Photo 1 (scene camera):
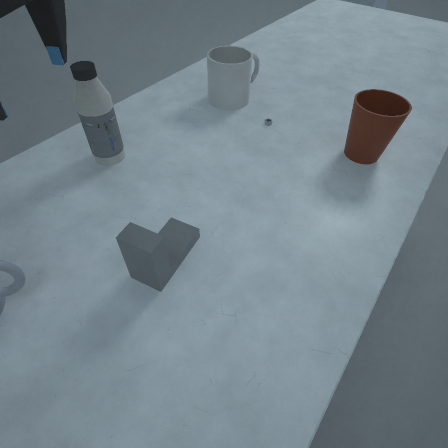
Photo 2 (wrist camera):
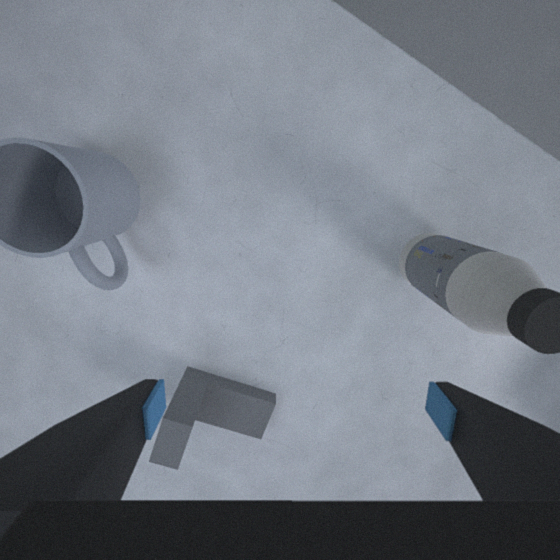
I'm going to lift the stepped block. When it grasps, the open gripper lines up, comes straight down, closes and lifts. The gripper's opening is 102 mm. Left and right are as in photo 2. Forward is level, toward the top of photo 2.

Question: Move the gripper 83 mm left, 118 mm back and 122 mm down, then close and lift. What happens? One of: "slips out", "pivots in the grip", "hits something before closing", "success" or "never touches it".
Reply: success
